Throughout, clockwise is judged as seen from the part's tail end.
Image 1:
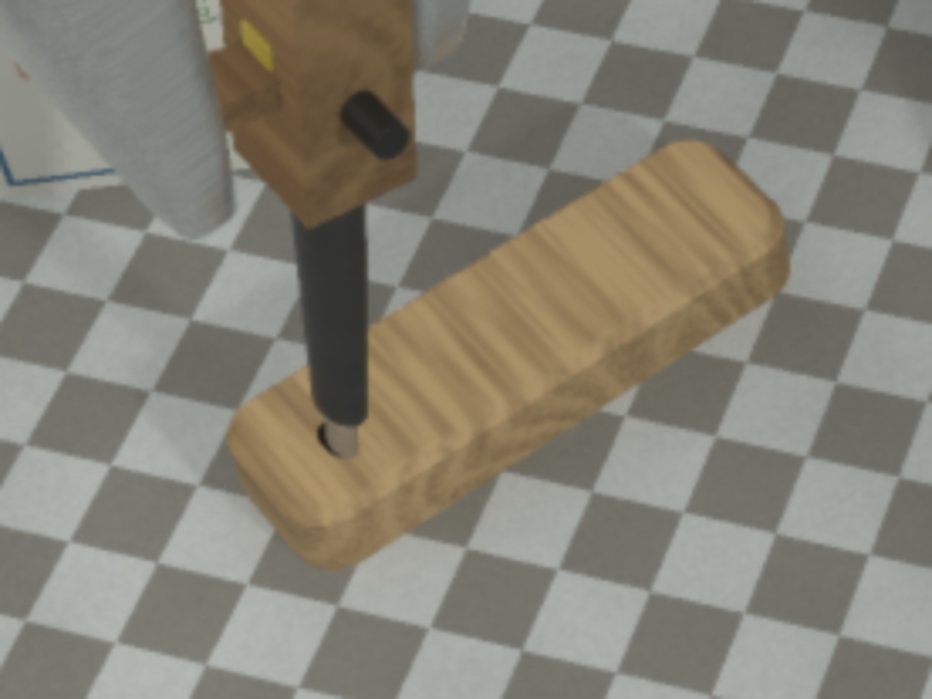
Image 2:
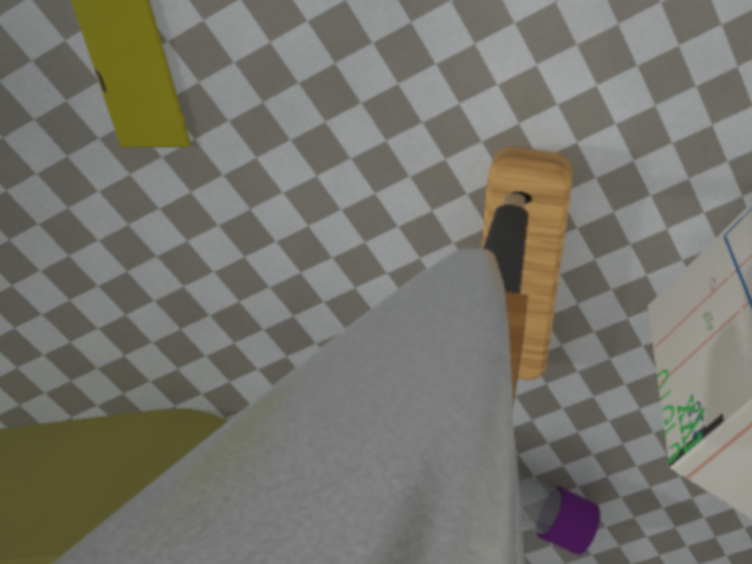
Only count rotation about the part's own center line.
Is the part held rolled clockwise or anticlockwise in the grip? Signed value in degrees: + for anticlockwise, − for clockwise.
-8

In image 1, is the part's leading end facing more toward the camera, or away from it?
Away

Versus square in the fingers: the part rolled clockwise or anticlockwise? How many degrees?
8° clockwise
